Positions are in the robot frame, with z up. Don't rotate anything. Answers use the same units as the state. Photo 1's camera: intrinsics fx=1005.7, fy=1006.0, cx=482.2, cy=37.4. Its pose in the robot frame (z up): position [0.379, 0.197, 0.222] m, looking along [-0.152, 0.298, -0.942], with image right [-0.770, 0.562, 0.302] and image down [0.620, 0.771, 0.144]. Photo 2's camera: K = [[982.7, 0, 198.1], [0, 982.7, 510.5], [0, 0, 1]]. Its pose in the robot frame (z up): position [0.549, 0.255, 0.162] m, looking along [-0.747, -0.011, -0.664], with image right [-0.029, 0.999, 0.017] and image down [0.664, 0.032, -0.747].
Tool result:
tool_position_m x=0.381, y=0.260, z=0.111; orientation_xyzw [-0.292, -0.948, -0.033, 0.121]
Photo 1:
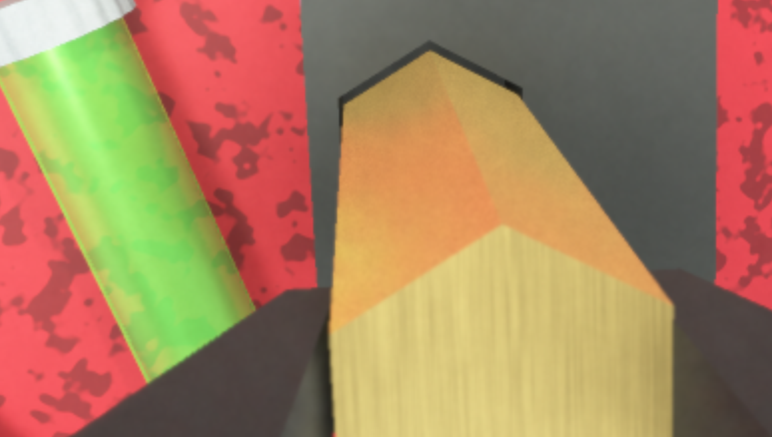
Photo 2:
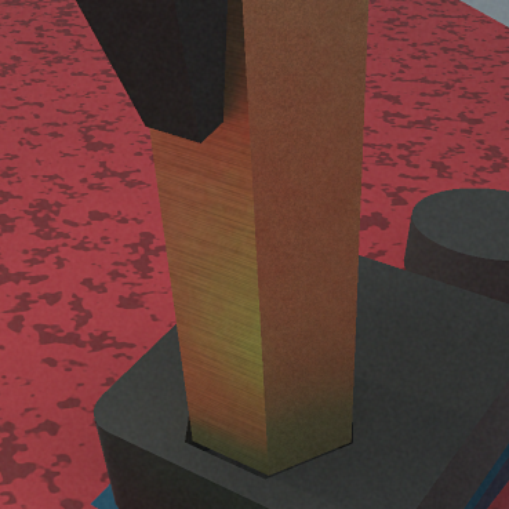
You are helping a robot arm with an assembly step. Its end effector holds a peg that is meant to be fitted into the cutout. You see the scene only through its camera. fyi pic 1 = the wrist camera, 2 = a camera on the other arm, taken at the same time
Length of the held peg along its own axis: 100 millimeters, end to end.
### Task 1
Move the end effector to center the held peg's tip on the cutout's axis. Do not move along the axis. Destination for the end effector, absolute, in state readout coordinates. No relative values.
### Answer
x=0.381, y=0.259, z=0.111

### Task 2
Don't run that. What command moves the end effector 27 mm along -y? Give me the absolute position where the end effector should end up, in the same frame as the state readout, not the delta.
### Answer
x=0.381, y=0.233, z=0.111
